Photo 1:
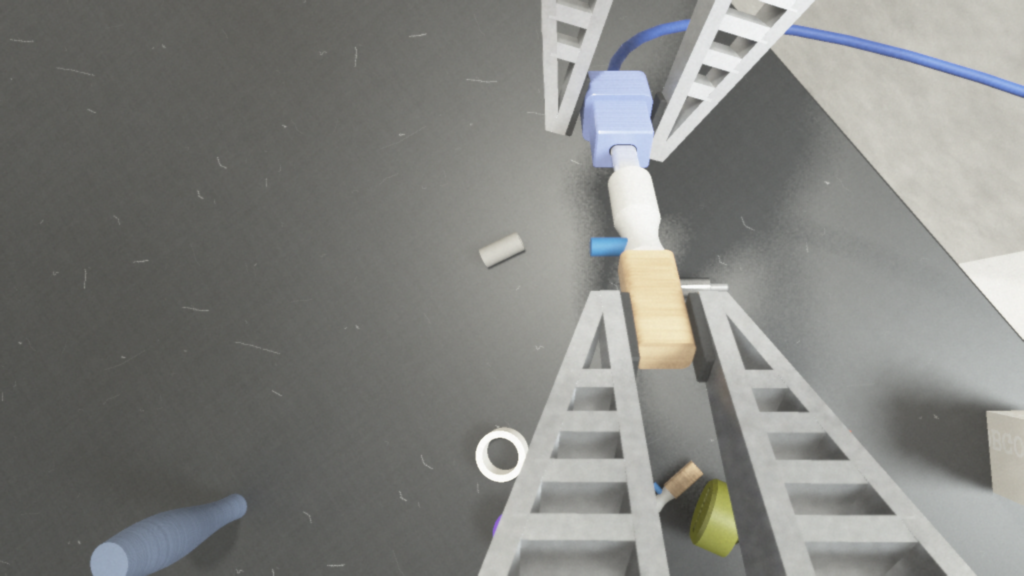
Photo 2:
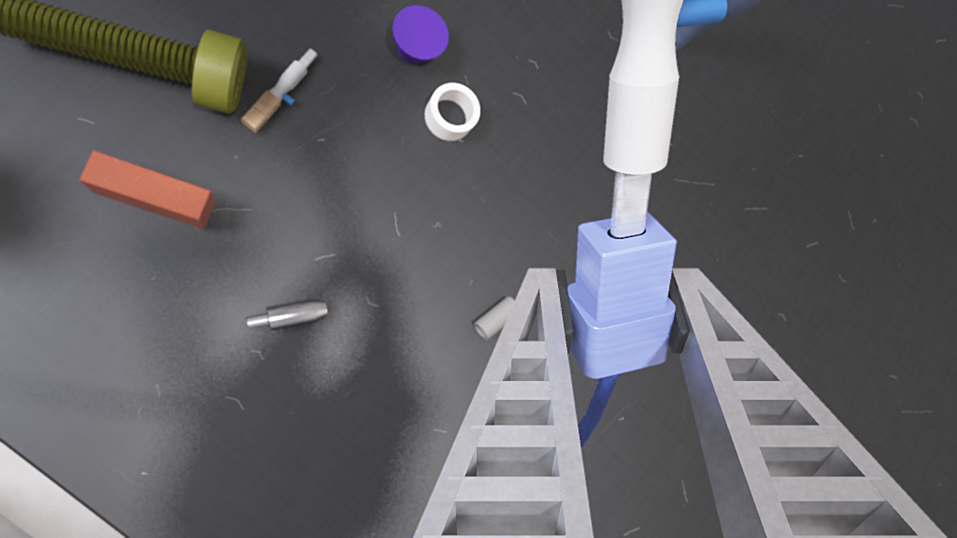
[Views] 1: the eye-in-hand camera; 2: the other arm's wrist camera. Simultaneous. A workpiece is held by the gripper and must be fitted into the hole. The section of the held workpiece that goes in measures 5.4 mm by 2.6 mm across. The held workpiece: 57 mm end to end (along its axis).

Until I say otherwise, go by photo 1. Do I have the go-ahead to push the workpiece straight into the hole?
Yes. It's lined up and straight, so push it straight in.
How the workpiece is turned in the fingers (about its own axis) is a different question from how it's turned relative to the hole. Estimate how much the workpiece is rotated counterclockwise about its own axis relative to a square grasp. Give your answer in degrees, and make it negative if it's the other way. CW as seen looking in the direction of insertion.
0
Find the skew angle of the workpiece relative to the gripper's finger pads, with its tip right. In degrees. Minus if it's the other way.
0
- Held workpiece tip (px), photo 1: (623, 150)
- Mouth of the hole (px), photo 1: (622, 150)
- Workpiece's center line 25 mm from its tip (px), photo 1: (637, 224)
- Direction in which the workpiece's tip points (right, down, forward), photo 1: [0.01, -0.71, 0.70]
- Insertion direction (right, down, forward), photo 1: [0.01, -0.71, 0.70]
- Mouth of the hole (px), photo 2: (626, 231)
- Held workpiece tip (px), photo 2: (627, 231)
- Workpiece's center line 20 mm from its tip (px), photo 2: (640, 105)
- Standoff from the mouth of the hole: 0.2 mm
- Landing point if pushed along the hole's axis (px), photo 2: (627, 232)
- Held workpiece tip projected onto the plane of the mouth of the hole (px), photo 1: (623, 149)
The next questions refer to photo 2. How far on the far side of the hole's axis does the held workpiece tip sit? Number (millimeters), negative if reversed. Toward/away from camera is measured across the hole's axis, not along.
-0.2
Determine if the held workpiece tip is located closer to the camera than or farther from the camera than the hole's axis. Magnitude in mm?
0.2 mm closer
